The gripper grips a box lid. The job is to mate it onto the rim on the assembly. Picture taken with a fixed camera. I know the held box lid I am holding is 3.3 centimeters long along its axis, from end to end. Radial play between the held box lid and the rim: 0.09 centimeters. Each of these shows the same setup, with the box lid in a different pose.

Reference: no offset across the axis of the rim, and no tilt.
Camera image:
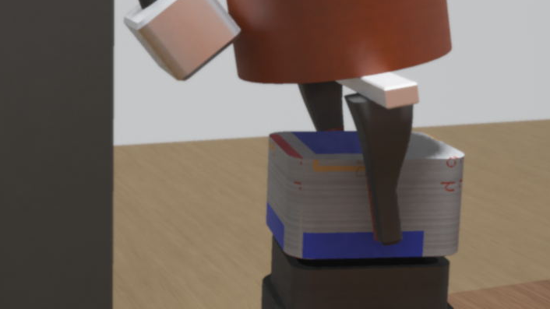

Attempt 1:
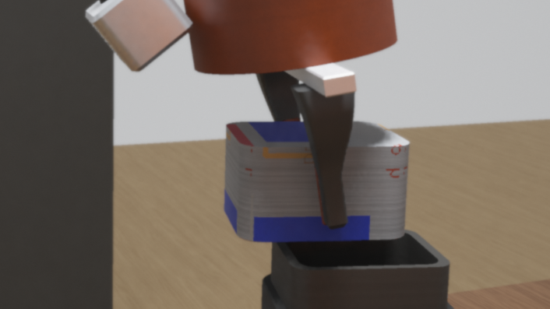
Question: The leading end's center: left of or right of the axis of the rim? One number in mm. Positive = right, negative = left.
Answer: -17
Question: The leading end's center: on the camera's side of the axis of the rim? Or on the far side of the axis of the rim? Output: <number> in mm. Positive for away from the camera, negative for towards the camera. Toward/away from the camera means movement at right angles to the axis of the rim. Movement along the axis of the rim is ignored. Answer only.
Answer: +11
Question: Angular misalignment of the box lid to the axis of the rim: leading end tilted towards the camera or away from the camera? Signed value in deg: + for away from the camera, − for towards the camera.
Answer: 0
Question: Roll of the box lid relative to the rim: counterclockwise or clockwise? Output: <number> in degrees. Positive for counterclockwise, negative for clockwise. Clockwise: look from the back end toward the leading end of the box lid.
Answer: 0
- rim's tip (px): x=357, y=247

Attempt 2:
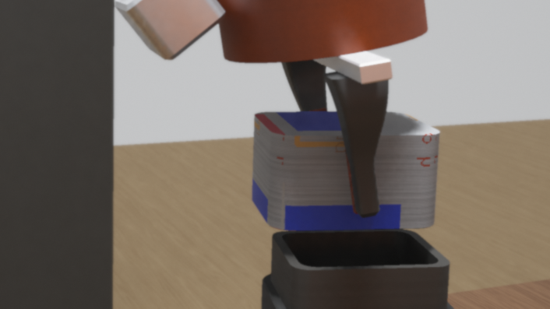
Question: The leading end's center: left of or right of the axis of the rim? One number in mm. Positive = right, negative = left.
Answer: -7
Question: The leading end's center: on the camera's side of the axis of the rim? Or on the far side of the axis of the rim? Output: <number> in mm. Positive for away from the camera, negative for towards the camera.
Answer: +13
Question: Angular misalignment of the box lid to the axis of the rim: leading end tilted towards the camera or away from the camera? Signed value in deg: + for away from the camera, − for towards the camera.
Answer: 0
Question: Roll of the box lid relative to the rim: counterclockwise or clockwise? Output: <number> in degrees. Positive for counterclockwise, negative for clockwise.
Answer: 0
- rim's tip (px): x=357, y=247

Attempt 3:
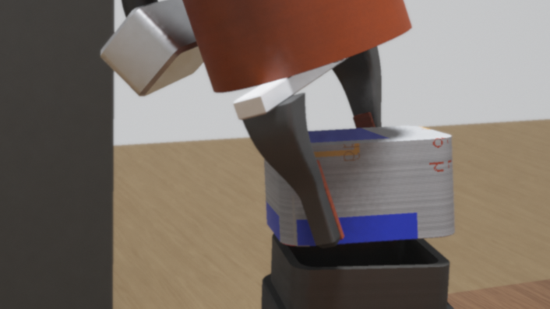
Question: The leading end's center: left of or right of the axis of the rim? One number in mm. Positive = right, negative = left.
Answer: -1
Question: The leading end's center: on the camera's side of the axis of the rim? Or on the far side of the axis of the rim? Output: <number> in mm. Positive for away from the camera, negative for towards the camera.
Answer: +4
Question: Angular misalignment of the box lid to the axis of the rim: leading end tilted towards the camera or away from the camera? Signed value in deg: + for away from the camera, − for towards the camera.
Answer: -5
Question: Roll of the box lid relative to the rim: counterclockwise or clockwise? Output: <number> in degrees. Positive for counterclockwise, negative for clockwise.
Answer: -2
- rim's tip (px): x=357, y=247

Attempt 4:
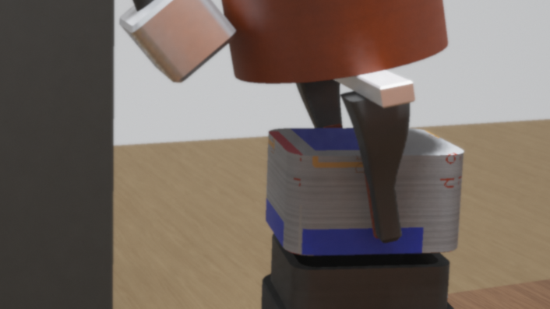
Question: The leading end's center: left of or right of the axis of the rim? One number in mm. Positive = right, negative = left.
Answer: 0
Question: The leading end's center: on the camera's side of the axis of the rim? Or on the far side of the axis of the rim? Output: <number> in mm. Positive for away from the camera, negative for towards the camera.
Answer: 0
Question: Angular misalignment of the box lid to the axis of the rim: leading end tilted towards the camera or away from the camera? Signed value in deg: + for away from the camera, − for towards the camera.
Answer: 0
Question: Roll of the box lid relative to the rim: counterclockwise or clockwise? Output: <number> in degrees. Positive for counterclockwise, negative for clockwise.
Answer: 0
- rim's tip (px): x=357, y=247

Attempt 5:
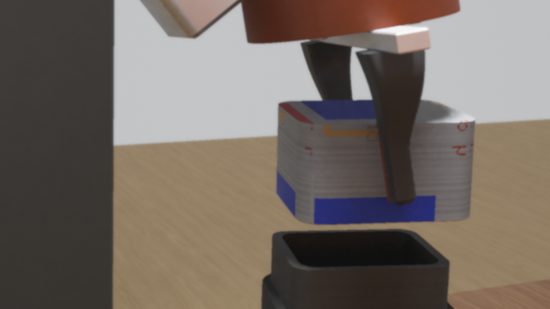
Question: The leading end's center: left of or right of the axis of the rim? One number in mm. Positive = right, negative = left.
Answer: +3
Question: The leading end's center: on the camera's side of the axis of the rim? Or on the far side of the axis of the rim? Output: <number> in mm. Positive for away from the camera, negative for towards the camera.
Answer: +1
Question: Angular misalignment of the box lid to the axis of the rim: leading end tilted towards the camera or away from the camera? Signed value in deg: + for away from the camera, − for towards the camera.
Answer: 0
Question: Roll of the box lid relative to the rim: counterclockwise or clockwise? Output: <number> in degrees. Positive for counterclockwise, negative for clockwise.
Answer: 0
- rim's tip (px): x=357, y=247

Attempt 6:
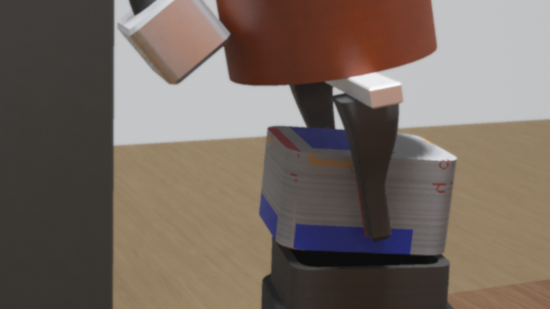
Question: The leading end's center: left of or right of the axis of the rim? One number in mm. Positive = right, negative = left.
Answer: -4
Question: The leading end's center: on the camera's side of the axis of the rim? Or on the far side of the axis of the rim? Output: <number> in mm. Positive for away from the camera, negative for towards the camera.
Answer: +7
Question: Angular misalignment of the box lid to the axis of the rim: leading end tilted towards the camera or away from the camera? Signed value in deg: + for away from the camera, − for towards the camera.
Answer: -1
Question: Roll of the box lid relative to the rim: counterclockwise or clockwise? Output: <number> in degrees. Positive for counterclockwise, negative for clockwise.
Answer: 0
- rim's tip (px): x=357, y=247

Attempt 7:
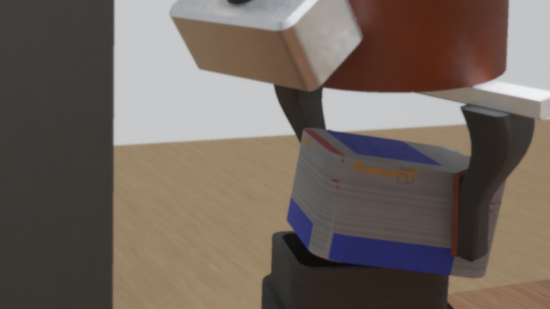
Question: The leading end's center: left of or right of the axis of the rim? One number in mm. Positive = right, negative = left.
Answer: +8
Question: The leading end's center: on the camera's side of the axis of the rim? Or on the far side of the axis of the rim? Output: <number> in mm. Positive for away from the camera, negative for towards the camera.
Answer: -10
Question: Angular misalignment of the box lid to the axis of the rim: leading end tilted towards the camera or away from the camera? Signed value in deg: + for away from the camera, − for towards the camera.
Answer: -2
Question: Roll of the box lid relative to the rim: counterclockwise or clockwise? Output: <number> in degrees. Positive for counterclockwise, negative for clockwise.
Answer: +1
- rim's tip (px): x=357, y=247
